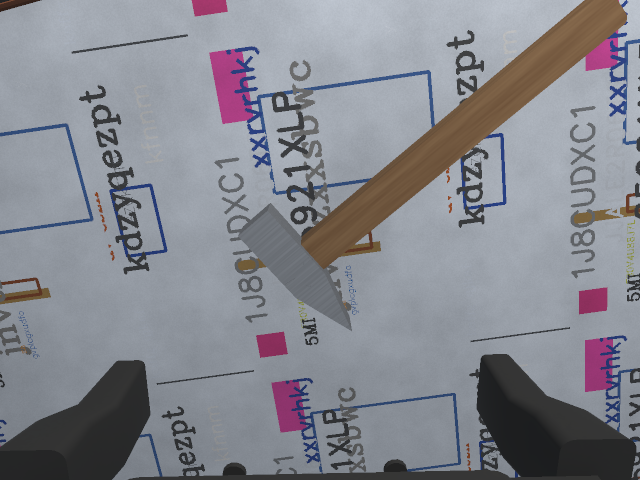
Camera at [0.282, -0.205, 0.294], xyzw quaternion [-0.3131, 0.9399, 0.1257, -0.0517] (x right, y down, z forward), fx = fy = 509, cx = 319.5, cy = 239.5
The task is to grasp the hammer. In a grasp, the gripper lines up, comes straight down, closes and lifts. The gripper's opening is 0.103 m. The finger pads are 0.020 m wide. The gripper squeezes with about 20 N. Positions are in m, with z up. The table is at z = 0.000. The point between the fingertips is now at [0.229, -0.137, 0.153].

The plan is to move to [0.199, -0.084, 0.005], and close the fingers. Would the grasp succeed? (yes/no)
no

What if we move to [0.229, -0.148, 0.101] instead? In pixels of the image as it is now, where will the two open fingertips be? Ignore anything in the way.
[202, 298] and [456, 294]

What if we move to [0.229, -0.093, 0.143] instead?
[90, 462] and [387, 456]
